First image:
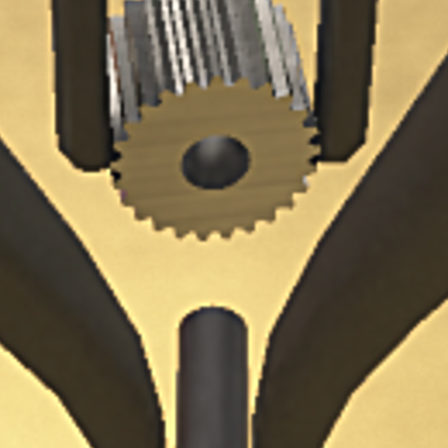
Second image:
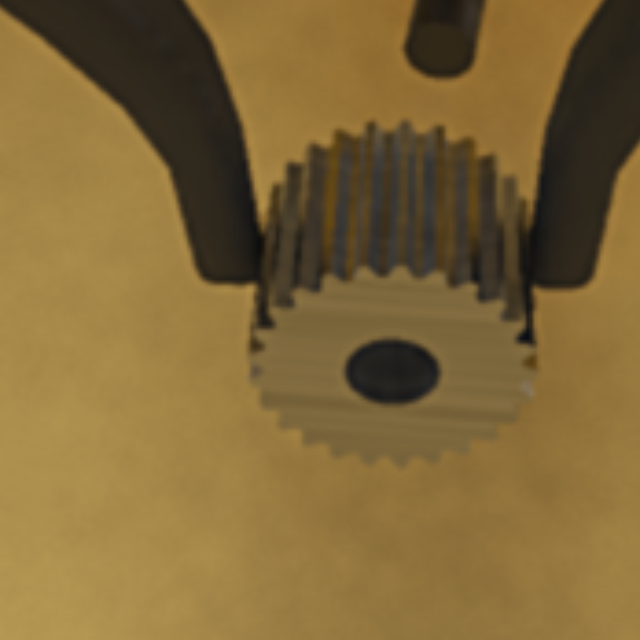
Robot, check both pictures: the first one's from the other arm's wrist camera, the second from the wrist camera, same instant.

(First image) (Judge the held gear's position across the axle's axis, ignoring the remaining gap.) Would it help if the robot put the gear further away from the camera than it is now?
Yes
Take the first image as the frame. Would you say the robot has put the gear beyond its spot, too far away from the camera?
No
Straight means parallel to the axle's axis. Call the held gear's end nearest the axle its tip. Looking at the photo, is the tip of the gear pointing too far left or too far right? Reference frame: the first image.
It's pointing too far right.
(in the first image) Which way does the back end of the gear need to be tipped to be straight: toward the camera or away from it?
The back end needs to be tipped away from the camera.
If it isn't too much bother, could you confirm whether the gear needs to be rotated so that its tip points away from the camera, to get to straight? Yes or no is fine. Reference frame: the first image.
No
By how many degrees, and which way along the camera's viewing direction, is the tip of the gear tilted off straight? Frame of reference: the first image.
5.7° away from the camera
